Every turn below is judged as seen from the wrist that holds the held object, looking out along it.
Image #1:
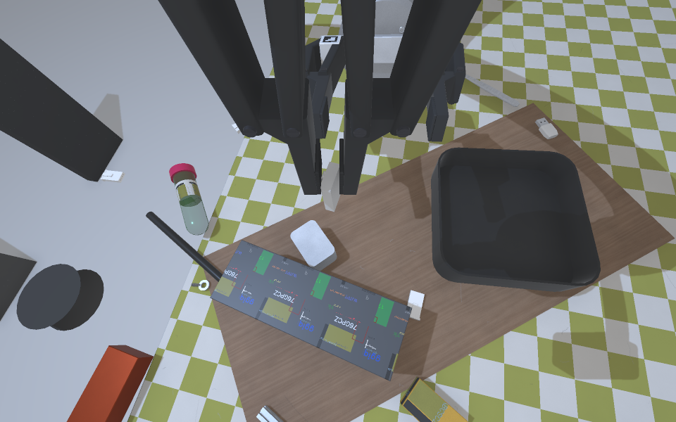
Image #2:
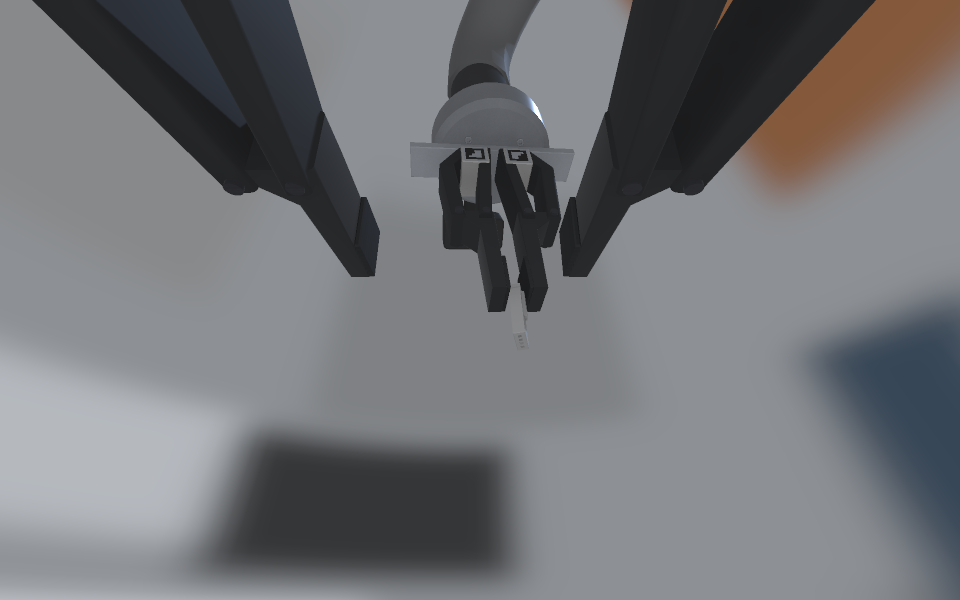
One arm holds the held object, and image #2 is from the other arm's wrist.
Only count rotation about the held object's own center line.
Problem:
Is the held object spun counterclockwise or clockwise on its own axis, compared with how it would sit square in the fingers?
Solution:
clockwise

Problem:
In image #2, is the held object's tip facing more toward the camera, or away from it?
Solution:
toward

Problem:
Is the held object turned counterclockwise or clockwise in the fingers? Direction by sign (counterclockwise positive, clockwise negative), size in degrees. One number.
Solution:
-18
